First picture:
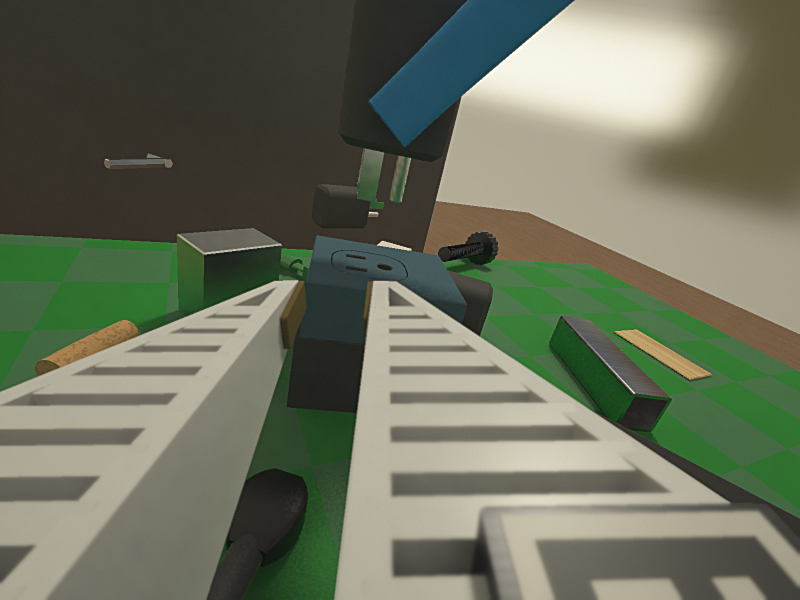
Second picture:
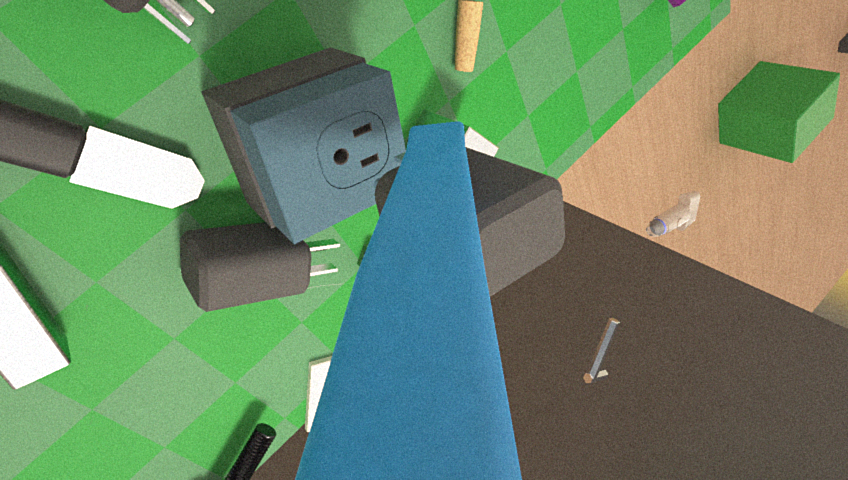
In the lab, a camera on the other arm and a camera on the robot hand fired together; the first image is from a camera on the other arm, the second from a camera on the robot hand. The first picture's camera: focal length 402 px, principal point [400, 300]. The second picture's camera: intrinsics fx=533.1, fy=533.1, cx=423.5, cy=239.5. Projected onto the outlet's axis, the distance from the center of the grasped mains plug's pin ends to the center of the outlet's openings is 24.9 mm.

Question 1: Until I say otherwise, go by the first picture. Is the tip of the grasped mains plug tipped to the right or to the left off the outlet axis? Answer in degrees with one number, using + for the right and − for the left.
0
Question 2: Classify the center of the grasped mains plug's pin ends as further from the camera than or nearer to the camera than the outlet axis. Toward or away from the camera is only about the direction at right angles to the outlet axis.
Further
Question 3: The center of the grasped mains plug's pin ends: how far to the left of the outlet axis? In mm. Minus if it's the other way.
1
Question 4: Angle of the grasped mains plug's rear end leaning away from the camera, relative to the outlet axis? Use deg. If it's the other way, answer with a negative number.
-3
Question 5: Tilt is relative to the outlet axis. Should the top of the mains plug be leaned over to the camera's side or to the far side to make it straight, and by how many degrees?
To the far side, 3 degrees.
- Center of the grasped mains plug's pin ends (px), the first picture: [379, 198]
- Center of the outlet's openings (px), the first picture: [369, 264]
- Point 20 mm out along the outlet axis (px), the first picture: [379, 213]
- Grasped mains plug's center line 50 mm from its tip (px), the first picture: [410, 38]
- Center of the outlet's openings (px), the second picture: [354, 150]
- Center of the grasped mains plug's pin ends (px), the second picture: [393, 177]
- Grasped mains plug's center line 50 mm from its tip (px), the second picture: [487, 224]
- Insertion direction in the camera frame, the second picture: [-0.57, -0.40, 0.72]
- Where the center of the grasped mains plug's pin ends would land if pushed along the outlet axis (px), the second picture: [358, 157]
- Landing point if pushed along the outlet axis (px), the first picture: [367, 261]
